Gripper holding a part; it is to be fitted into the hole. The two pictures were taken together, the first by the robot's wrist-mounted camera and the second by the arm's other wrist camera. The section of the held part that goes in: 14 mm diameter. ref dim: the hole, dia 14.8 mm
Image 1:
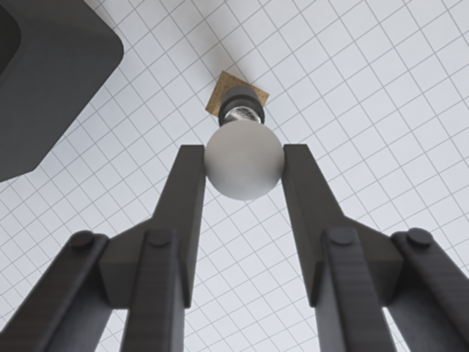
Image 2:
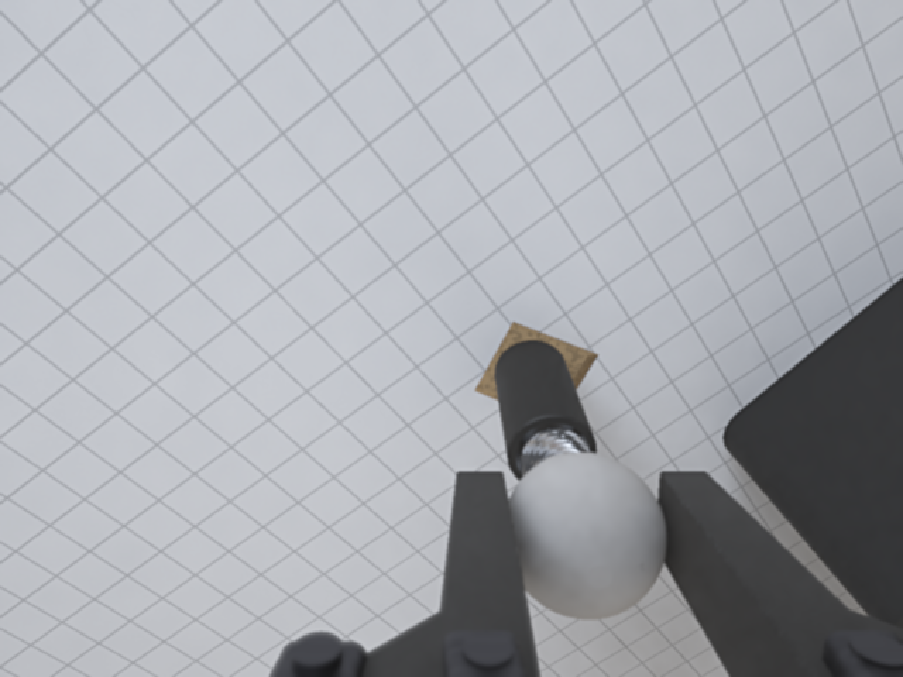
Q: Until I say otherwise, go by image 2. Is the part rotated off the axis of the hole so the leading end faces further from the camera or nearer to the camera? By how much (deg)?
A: further, 11°
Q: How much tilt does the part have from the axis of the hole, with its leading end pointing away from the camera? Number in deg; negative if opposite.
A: +11
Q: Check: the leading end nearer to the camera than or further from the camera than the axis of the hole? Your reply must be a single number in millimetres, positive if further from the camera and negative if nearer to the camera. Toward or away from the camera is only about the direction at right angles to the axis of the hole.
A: -1.1
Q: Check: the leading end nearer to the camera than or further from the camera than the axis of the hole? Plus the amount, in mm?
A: nearer, 1.1 mm
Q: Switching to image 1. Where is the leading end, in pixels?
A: (241, 123)
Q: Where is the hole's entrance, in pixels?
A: (241, 118)
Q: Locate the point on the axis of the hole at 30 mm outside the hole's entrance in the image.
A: (242, 136)
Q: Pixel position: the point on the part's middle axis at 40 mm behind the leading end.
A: (245, 178)
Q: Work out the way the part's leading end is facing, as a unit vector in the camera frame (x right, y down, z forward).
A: [-0.01, -0.52, 0.86]
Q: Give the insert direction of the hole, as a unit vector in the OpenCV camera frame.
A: [0.01, -0.33, 0.94]
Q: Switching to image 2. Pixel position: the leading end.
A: (554, 460)
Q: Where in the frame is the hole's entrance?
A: (552, 454)
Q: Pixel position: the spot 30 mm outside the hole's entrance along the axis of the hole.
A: (579, 557)
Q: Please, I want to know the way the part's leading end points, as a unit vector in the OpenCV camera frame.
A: [0.00, -0.21, 0.98]
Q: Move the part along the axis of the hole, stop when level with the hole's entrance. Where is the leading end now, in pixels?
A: (552, 450)
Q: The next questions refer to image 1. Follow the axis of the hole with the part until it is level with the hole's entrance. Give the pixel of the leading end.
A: (241, 121)
